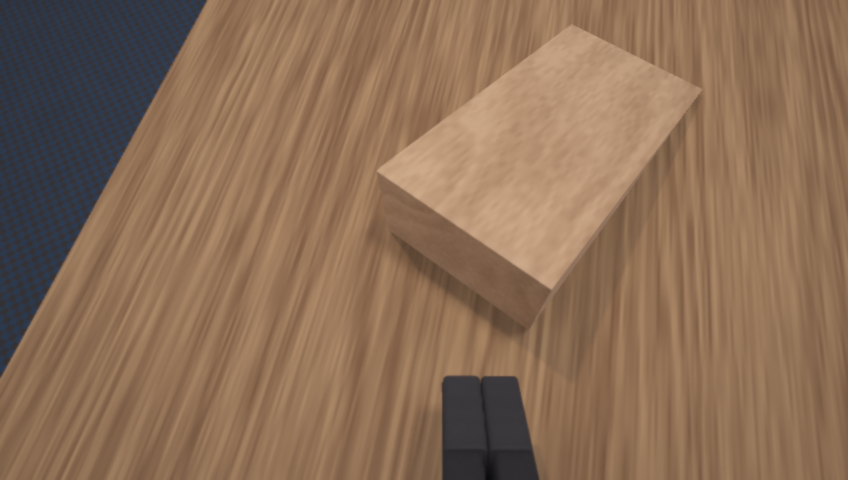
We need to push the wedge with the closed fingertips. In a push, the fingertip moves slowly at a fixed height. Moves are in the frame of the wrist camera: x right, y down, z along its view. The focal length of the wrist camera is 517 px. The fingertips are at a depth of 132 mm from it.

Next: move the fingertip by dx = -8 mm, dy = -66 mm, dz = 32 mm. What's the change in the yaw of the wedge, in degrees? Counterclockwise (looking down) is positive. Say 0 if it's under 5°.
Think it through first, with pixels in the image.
The push goes from [479, 406] to [443, 164].
In the image, it goes mostly up.
The center of mass is at [532, 170]. Projected to the push's height, it's at [537, 152].
The push's line passes left of the center of mass.
Pushing up, left of the center of mass, turns it clockwise.
Answer: -20
